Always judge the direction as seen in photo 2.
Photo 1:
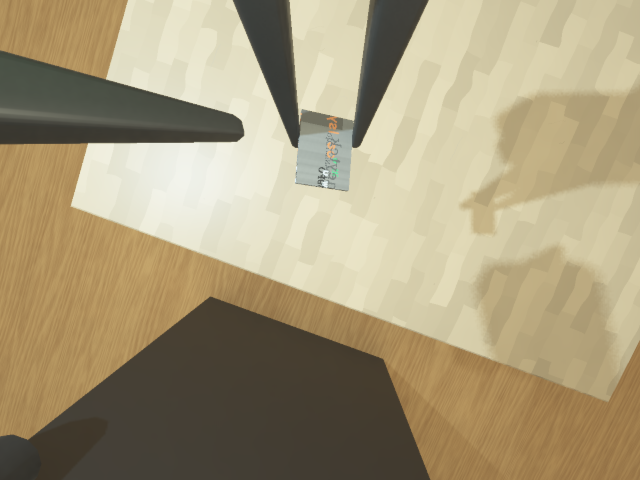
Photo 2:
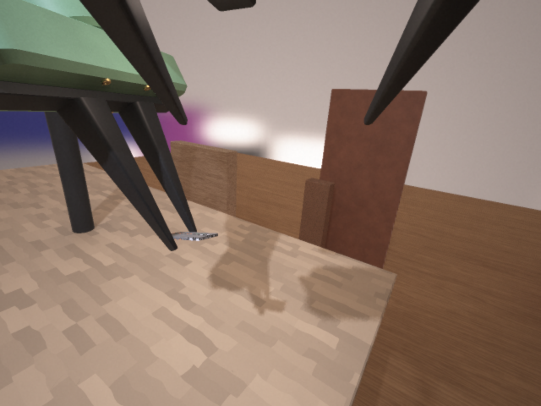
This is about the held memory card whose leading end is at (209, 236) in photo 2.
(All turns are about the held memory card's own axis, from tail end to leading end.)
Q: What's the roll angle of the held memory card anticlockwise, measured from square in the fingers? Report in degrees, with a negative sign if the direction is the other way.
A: -18
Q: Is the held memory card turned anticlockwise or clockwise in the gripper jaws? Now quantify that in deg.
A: clockwise, 18°
